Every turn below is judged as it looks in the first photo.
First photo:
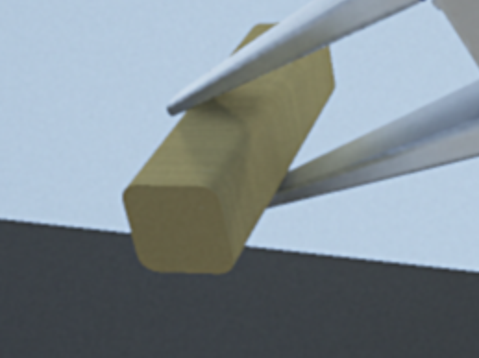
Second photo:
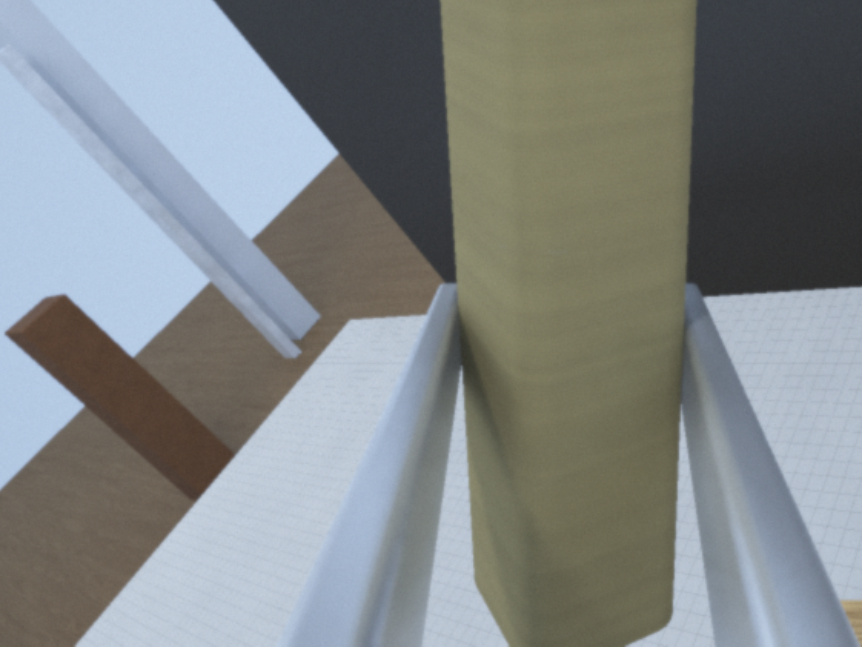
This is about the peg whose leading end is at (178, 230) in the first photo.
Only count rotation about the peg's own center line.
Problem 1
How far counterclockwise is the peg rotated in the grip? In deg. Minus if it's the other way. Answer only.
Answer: -27
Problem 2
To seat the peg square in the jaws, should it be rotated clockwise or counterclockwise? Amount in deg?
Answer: 27° counterclockwise
